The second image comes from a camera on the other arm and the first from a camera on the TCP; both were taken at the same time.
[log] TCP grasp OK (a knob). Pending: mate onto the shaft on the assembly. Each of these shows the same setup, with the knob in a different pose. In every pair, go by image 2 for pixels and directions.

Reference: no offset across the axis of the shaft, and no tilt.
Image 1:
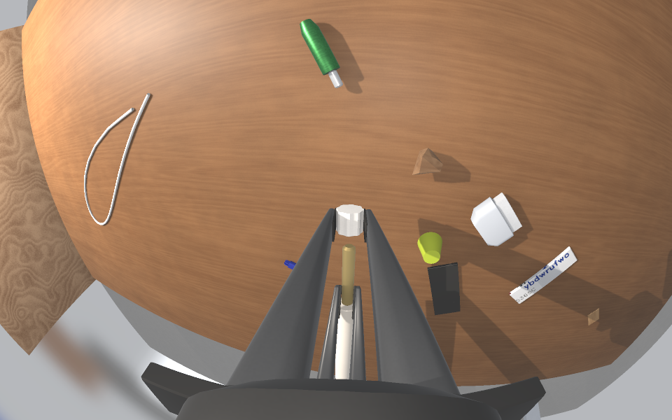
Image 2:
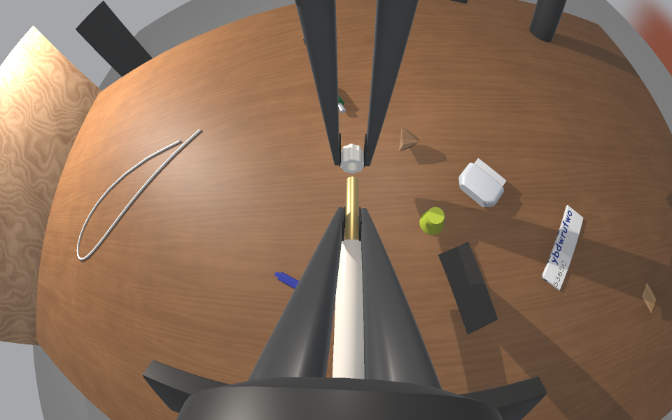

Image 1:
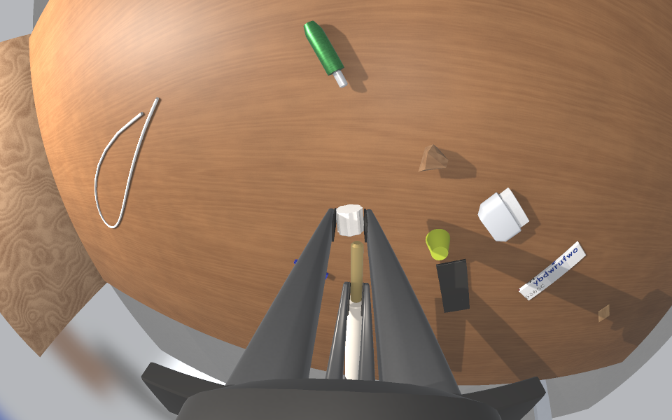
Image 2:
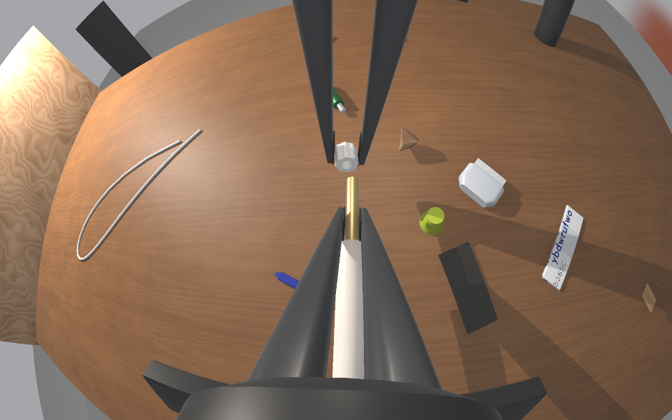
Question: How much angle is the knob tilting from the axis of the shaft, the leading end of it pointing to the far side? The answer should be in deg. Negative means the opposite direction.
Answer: -1
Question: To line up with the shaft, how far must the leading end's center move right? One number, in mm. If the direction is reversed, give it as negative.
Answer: 4

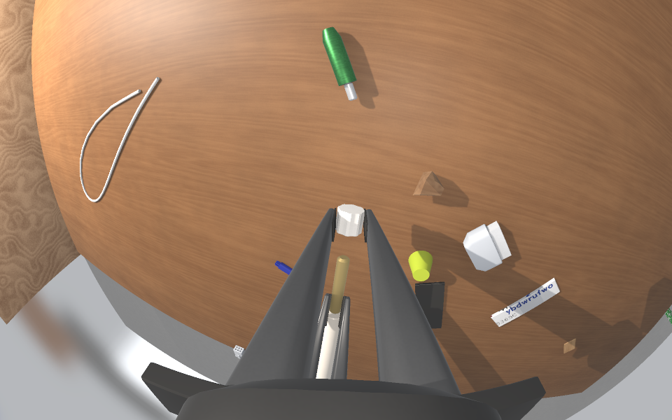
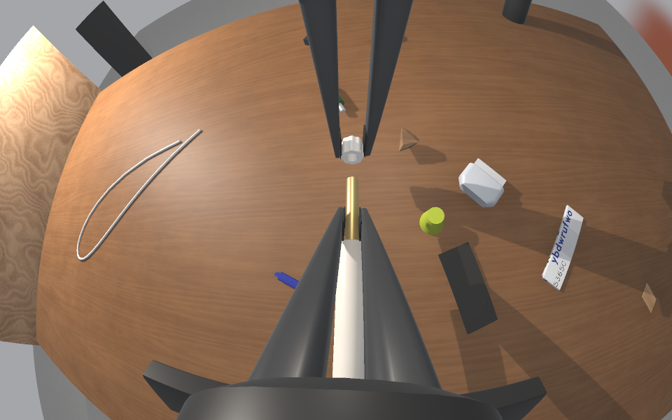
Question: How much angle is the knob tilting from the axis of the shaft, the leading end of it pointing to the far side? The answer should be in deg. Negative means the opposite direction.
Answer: 0
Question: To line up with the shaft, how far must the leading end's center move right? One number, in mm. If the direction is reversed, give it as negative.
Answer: 0
